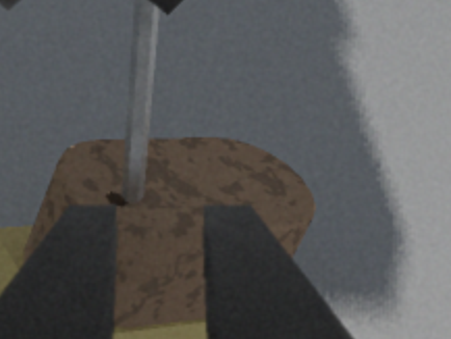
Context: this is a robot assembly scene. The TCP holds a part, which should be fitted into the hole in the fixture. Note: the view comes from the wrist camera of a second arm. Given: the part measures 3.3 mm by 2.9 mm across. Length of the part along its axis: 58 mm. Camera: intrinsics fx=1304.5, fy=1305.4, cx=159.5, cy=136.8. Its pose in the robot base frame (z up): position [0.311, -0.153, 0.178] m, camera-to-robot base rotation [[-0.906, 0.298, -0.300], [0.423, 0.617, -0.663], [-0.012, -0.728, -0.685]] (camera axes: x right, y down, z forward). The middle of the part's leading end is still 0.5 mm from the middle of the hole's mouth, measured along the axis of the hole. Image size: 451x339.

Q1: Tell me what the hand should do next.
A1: Tilt the part's back end 13° to the right and 13° away from the viewer, pivoting on its tip. Move the part 2 mm to the left and 1 mm toward the viewer. Then push it straight in.
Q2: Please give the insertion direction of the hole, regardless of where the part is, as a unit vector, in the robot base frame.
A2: [0.40, 0.02, -0.92]
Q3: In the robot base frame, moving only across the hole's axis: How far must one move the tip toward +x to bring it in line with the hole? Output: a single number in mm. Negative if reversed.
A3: +2
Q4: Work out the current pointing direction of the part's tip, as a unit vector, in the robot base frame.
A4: [0.09, 0.00, -1.00]
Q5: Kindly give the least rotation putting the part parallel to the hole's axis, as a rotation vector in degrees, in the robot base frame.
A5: [1, -18, 0]
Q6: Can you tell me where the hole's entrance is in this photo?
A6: (116, 199)
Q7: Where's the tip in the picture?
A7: (132, 196)
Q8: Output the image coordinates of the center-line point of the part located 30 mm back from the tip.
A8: (144, 34)
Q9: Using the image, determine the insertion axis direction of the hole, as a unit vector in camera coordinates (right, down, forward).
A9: [-0.34, 0.80, 0.49]
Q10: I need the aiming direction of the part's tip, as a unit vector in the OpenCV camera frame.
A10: [-0.07, 0.75, 0.66]
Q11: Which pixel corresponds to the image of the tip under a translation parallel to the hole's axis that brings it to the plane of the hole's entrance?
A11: (131, 199)
